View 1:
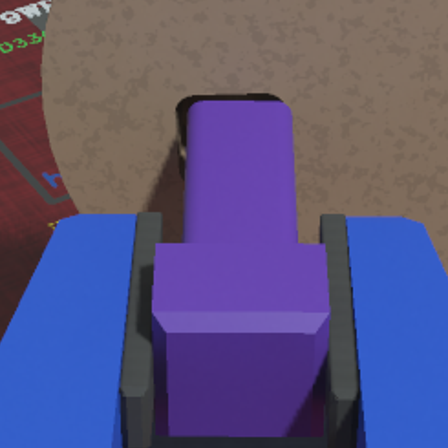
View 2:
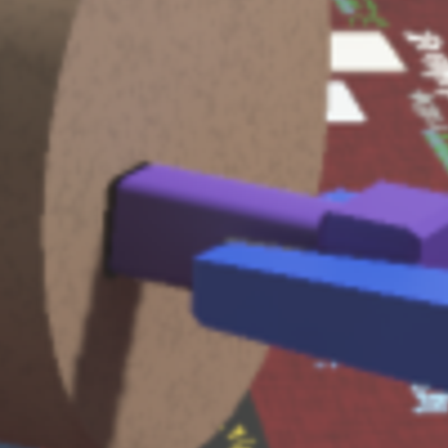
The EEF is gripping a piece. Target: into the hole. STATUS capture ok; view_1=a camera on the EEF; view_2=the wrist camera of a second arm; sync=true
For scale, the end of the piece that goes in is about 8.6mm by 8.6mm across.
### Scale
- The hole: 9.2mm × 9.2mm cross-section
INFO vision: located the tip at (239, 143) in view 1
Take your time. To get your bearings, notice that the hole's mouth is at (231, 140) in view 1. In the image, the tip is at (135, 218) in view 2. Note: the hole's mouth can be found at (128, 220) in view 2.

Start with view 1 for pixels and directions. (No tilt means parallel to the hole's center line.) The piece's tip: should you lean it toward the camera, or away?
away
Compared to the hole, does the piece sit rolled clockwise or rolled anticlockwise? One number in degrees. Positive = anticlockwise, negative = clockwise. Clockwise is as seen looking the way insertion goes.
-3
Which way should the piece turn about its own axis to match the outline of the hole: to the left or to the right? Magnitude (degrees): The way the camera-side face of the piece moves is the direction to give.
Left, 3°
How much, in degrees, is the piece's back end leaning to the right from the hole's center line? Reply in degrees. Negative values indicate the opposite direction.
0
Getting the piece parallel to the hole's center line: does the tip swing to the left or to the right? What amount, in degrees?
0°
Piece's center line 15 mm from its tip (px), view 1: (239, 260)
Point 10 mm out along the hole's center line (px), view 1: (230, 210)
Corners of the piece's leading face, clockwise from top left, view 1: (187, 100), (292, 101), (289, 184), (188, 183)
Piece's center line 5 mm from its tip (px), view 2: (187, 229)
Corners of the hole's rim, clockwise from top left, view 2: (104, 181), (152, 156), (150, 256), (102, 285)
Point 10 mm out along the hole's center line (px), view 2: (232, 236)
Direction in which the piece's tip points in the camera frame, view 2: [-0.92, -0.15, 0.37]
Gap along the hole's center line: 0.4 mm
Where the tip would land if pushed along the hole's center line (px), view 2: (131, 217)
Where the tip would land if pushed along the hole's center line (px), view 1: (239, 140)
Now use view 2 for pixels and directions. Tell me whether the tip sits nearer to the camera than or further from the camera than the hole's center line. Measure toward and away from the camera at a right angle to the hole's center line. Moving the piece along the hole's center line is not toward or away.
Further
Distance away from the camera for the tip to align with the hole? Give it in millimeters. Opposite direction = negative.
-0.6
